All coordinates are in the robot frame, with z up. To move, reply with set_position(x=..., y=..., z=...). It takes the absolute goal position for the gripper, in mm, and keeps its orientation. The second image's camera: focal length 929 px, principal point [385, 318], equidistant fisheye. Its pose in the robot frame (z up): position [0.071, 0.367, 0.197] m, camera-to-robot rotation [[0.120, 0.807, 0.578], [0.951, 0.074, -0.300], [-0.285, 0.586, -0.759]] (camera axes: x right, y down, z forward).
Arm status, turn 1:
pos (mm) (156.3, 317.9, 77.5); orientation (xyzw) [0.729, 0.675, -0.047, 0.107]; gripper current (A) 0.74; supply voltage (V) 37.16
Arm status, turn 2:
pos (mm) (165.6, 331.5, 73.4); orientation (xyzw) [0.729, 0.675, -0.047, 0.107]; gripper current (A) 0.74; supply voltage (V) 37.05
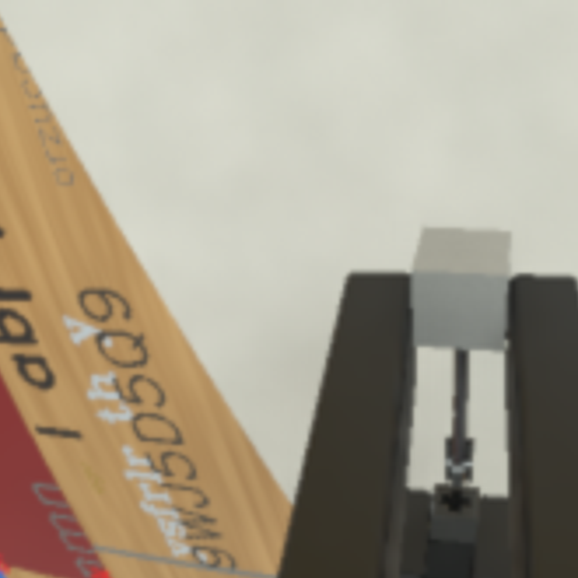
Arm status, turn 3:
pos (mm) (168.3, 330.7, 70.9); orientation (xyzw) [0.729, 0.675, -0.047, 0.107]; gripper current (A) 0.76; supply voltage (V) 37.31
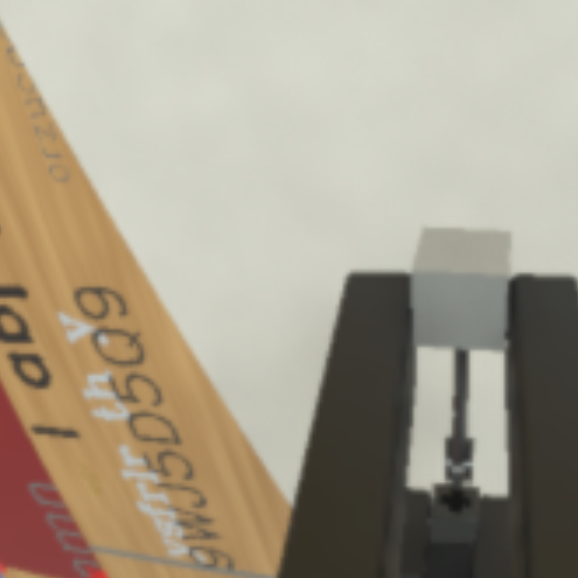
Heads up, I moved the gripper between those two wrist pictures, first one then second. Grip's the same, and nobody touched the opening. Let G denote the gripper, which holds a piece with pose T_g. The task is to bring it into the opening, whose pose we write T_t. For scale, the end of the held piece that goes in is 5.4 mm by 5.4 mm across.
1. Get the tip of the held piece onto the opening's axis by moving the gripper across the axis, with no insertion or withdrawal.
set_position(x=168.3, y=330.8, z=70.5)
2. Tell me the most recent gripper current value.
0.76 A
